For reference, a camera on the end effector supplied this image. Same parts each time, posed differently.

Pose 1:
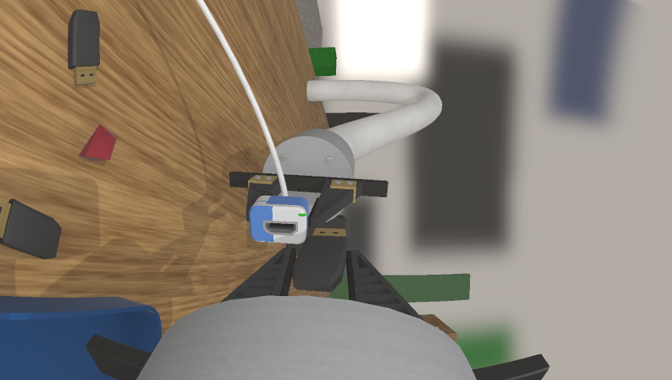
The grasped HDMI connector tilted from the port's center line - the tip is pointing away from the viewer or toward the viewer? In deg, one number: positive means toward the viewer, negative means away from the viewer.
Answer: 6
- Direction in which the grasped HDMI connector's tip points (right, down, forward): [0.15, -0.36, 0.92]

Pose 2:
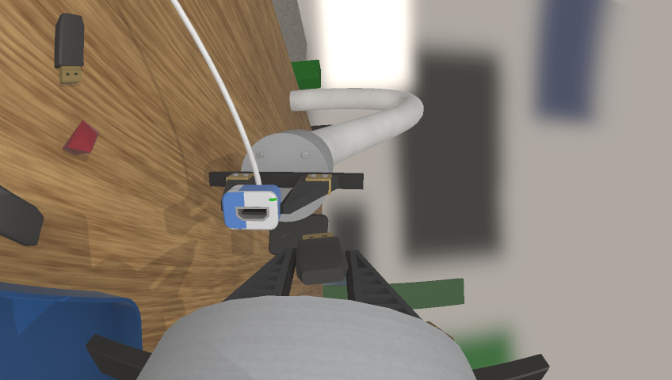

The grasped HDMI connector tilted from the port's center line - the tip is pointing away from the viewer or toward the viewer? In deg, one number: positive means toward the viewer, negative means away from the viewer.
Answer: -4
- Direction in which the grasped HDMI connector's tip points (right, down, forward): [-0.10, -0.19, 0.98]
